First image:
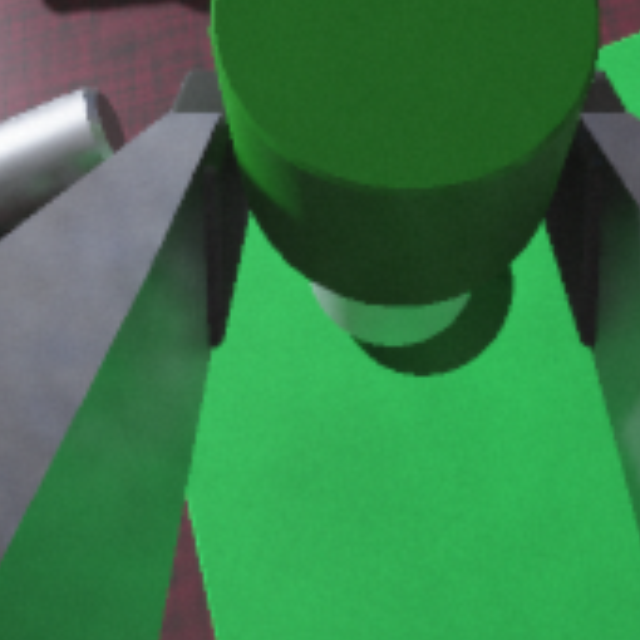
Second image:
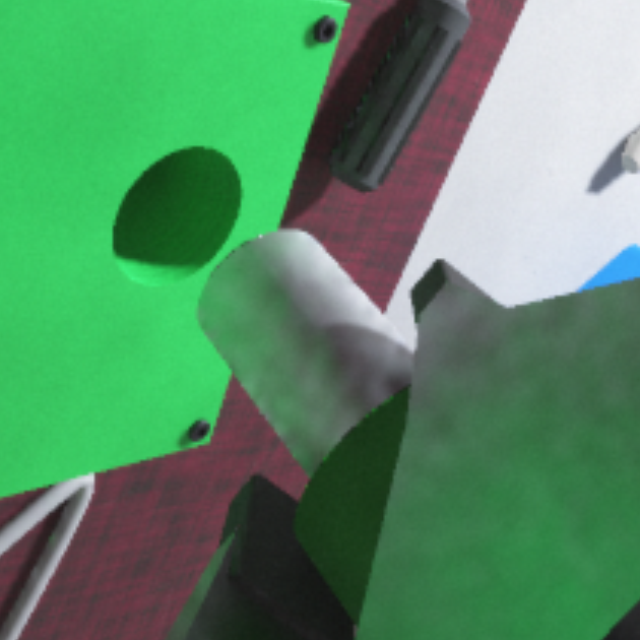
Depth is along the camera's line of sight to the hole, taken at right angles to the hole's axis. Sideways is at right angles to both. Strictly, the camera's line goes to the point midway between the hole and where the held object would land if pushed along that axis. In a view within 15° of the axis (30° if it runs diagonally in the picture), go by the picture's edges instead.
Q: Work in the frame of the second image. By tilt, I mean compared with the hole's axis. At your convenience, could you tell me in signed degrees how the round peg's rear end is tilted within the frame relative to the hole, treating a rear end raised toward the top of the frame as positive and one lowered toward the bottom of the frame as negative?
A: -11°
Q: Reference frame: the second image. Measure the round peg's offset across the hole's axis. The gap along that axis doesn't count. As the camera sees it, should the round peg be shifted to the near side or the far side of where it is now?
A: the far side
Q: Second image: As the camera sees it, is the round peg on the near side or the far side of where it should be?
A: the near side
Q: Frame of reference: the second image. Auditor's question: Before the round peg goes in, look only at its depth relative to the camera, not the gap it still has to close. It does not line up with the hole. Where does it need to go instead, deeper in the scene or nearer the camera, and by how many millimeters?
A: Deeper in the scene, 6 mm
